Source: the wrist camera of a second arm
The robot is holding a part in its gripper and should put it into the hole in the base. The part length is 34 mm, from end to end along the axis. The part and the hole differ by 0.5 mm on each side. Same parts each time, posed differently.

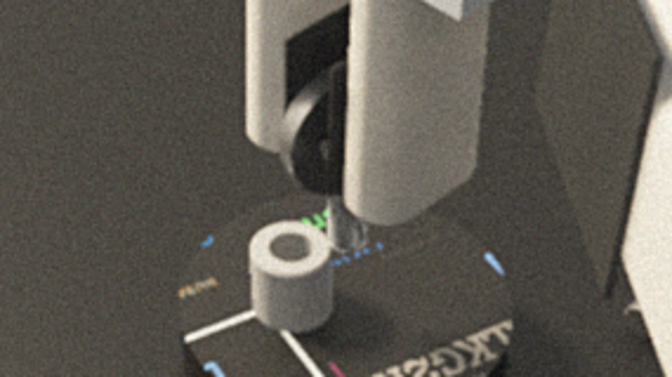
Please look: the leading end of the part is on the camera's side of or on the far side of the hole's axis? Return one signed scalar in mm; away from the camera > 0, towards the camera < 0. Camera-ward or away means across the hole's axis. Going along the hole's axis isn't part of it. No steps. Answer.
-1.8
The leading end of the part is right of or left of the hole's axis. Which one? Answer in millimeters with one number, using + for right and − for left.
8.4
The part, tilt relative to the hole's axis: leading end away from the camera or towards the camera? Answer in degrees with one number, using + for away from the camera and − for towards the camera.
3
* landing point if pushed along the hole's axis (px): (346, 255)
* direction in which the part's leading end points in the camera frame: [0.05, 0.85, 0.52]
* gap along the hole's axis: 3.0 mm

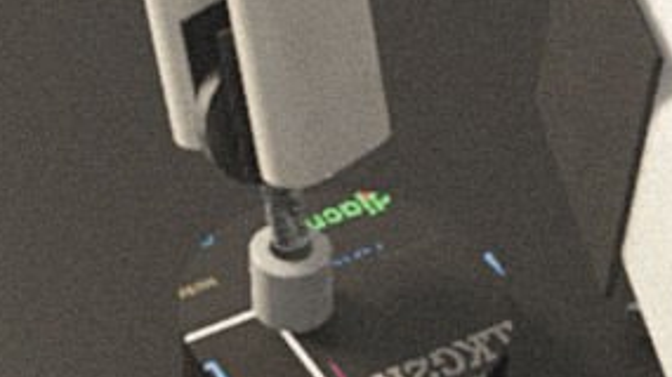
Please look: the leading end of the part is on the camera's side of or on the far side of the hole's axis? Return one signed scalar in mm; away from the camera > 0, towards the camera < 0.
0.2
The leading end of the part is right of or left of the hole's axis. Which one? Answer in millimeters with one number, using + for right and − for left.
0.1
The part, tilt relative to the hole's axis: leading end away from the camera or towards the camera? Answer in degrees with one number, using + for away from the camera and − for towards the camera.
-9
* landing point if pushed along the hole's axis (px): (291, 246)
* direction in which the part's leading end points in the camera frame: [0.20, 0.93, 0.31]
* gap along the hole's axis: 1.3 mm

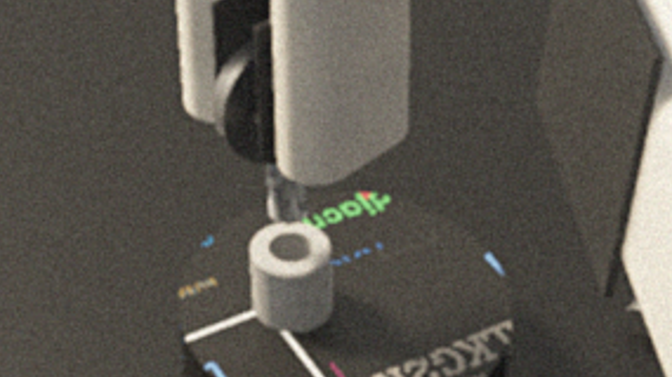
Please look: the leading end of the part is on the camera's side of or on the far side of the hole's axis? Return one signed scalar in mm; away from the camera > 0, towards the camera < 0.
0.1
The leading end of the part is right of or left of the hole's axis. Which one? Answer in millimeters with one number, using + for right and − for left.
-0.2
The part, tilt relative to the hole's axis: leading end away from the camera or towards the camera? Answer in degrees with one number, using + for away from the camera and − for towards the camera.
0
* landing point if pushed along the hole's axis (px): (289, 246)
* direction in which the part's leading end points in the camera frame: [0.08, 0.88, 0.47]
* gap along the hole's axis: 6.7 mm
